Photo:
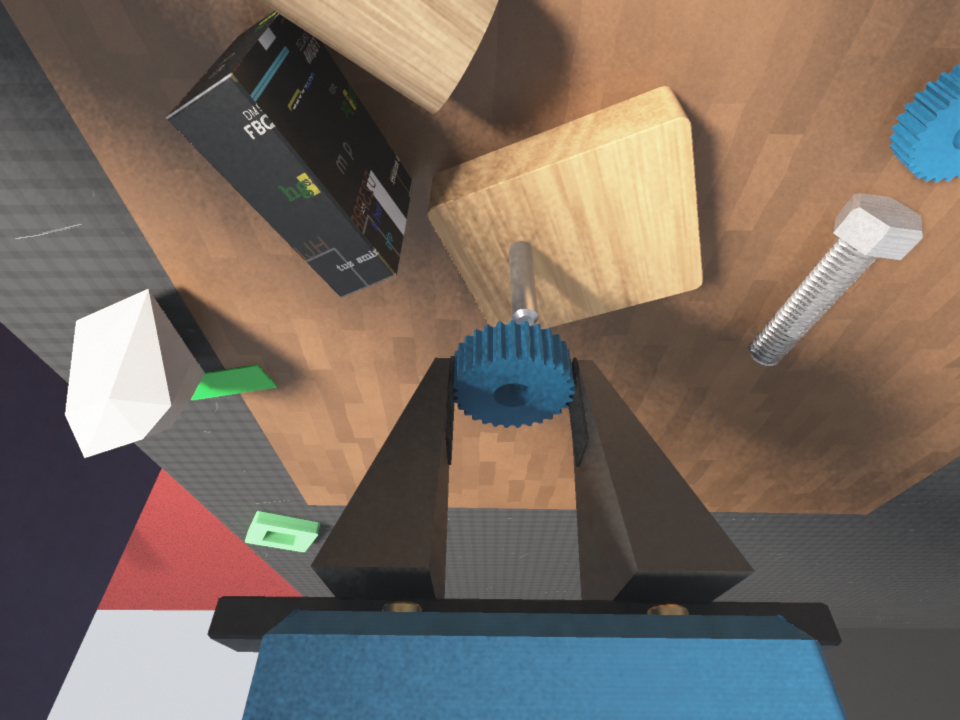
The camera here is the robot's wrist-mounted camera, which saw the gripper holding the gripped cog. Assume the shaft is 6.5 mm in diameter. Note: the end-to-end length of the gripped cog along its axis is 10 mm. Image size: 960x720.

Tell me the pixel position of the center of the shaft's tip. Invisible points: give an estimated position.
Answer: (525, 321)
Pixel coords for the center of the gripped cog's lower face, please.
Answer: (511, 360)
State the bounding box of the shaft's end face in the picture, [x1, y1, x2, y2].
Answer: [516, 315, 533, 327]
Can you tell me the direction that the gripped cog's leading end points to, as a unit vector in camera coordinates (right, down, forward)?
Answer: [0.01, -0.78, 0.63]
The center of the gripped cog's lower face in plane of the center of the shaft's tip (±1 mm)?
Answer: No
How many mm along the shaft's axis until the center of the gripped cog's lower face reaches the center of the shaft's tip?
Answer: 12.1 mm
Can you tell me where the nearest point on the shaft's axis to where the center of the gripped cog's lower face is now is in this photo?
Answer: (527, 359)
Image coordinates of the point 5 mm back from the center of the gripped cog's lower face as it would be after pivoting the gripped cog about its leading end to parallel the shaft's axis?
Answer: (512, 377)
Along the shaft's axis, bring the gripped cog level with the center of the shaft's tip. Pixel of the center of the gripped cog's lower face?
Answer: (510, 322)
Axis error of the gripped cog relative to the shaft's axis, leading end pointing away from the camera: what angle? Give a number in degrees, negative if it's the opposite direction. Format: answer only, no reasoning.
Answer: 0
